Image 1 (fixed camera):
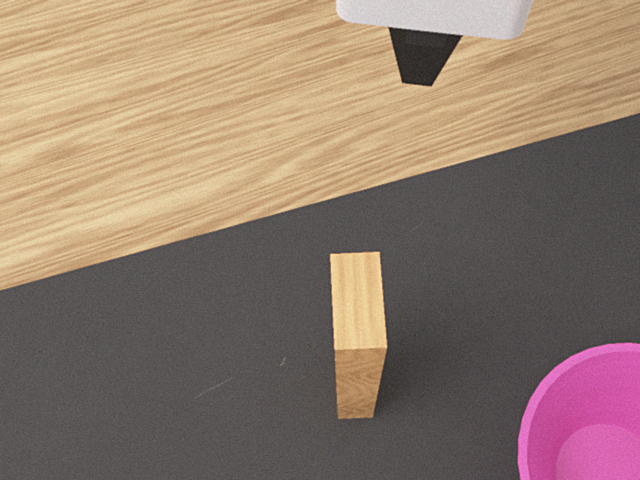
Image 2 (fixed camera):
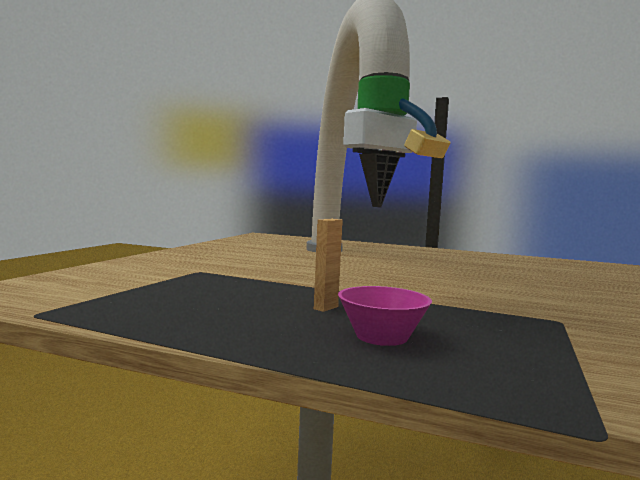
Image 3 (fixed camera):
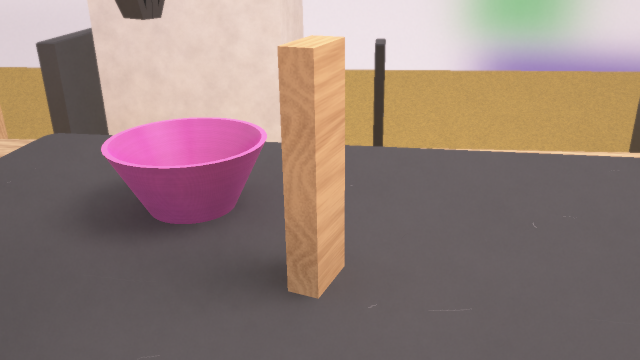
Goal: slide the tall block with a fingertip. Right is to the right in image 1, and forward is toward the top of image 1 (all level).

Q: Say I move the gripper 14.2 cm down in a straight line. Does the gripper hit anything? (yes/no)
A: yes
